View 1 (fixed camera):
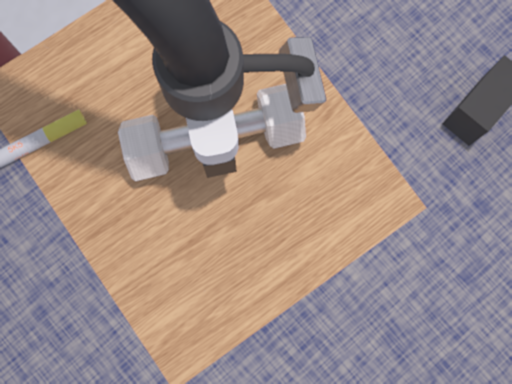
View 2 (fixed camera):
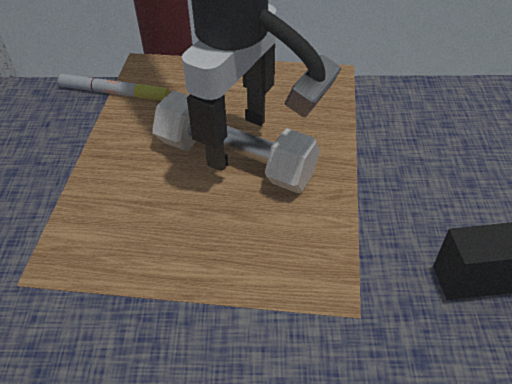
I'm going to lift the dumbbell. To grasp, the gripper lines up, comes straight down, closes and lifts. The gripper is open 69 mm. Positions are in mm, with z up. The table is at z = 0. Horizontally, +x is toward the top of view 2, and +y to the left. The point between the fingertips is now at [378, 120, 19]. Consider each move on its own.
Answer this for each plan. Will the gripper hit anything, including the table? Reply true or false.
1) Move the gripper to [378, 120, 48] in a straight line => false
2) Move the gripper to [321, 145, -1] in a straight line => true
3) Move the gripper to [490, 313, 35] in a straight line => true
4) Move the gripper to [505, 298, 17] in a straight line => true
